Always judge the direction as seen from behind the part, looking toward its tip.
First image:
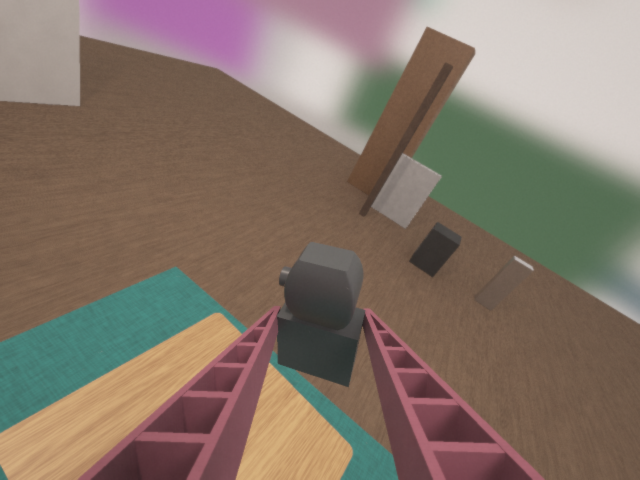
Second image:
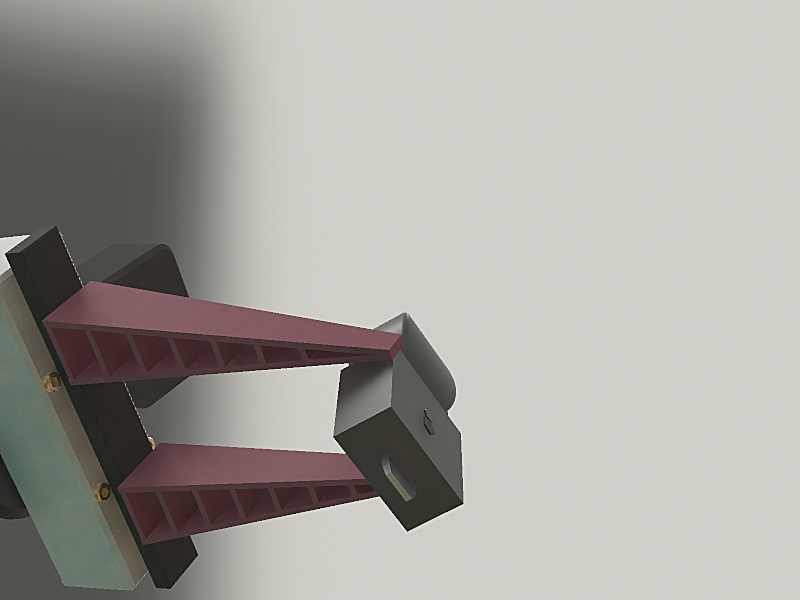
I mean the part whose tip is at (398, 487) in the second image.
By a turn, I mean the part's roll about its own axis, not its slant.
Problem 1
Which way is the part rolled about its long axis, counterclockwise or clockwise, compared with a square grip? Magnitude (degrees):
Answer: 16° clockwise
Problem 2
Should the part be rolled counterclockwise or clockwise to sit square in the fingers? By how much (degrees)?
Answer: 16° counterclockwise
